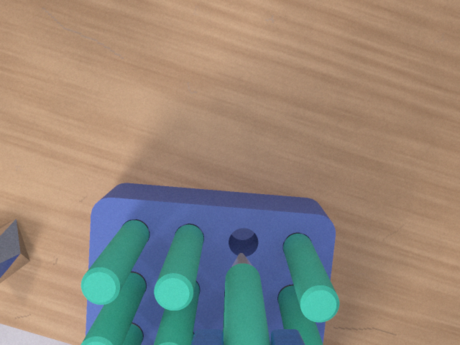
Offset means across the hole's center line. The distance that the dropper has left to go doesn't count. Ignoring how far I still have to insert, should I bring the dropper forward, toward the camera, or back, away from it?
I should bring it forward.
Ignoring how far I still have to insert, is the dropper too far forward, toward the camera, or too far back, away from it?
It's too far back.
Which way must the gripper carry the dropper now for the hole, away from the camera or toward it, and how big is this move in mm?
Toward the camera, 0.8 mm.
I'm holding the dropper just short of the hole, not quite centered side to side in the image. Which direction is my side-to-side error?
Leftward.
